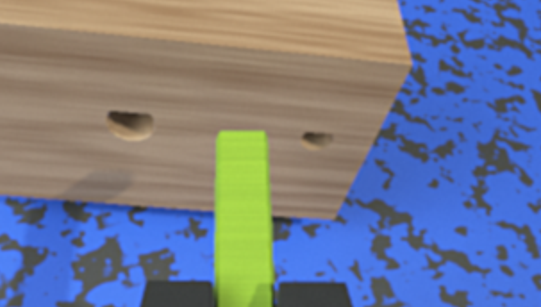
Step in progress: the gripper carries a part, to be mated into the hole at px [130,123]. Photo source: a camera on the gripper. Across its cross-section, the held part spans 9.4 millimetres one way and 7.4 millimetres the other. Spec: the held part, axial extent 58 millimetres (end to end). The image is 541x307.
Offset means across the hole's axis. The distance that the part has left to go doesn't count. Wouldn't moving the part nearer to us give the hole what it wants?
No

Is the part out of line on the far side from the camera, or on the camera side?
On the camera side, 10.5 mm.

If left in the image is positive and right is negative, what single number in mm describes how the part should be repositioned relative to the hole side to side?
+21.6 mm

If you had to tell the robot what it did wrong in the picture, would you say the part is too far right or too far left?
I'd say it's too far right.

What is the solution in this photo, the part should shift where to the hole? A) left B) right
A

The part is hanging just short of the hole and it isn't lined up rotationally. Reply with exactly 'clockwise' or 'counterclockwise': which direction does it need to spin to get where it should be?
clockwise
